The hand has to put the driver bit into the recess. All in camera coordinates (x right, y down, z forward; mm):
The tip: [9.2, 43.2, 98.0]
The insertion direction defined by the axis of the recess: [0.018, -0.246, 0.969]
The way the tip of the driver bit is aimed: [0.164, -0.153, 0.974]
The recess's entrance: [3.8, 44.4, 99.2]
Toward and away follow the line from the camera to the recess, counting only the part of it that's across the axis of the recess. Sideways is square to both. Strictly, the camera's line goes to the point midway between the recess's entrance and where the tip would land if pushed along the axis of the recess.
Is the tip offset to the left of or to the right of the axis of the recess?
Right
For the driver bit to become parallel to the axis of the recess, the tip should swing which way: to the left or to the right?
Left
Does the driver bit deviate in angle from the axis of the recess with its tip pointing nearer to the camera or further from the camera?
Further
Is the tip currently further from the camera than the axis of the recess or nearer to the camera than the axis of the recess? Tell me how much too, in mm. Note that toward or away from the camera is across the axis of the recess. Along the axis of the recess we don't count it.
1.1 mm nearer
